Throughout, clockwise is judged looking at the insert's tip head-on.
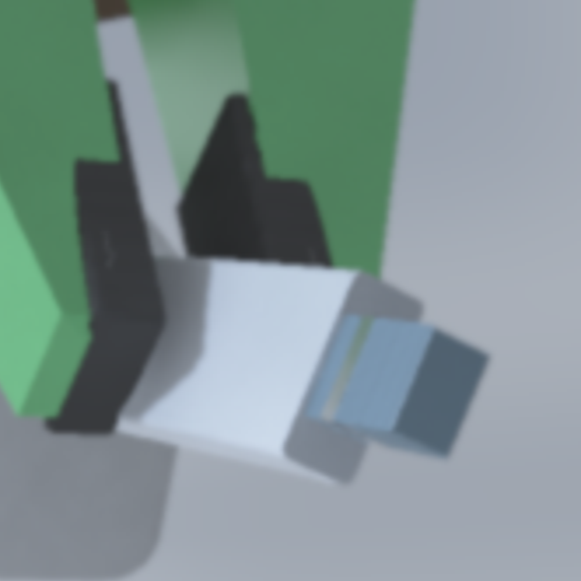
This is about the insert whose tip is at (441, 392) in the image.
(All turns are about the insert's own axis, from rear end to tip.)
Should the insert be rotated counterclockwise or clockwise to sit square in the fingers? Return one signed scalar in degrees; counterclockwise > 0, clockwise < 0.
+20
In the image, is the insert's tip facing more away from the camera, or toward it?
toward
